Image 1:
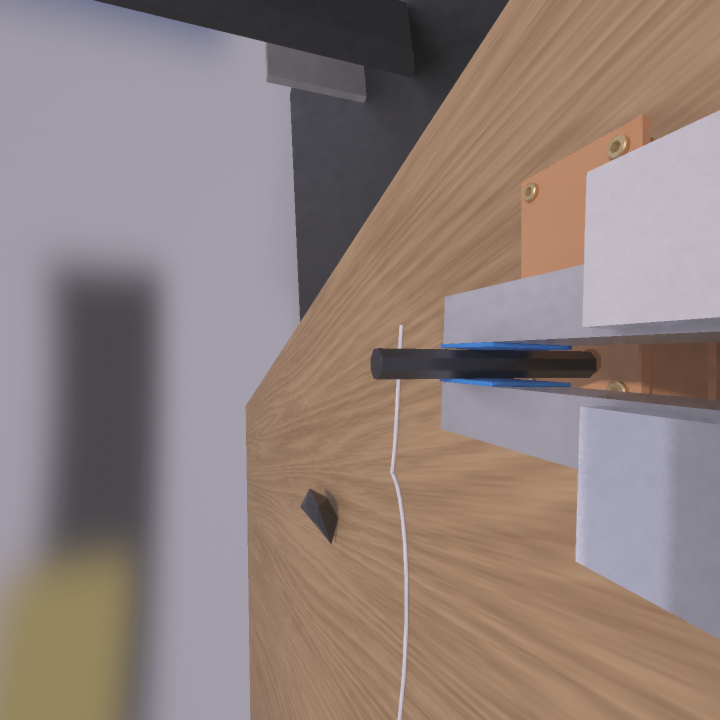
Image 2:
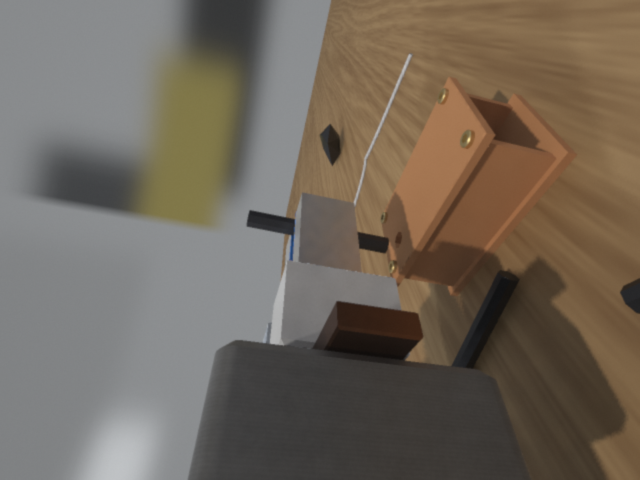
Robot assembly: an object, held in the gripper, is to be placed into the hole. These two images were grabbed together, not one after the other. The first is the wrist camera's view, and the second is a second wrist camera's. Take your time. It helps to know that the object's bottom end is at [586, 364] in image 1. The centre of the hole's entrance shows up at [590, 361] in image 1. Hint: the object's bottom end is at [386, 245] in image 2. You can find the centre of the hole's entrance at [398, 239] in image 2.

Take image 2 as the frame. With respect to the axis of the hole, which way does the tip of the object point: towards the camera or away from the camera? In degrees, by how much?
1° towards
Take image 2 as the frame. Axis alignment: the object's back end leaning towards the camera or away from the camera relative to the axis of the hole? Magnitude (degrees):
1° away
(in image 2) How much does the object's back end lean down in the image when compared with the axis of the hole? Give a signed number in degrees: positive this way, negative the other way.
-1
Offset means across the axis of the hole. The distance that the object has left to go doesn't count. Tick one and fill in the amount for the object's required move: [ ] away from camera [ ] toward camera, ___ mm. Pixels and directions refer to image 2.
Away from camera, 2.7 mm
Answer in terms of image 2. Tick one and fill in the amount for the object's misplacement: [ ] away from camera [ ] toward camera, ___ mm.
Toward camera, 2.7 mm
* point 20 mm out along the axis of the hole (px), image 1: [529, 361]
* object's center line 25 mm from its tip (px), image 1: [502, 364]
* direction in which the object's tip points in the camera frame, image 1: [0.95, 0.01, 0.31]
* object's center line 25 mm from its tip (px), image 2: [327, 234]
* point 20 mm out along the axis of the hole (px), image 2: [352, 231]
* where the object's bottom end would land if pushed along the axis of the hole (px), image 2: [399, 248]
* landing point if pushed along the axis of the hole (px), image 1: [603, 364]
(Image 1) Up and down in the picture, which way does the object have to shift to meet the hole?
Up
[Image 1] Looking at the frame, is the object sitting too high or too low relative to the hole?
Too low
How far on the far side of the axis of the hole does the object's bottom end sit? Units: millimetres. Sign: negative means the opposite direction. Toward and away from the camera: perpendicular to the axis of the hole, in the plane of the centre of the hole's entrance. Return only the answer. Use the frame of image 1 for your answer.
-4.2
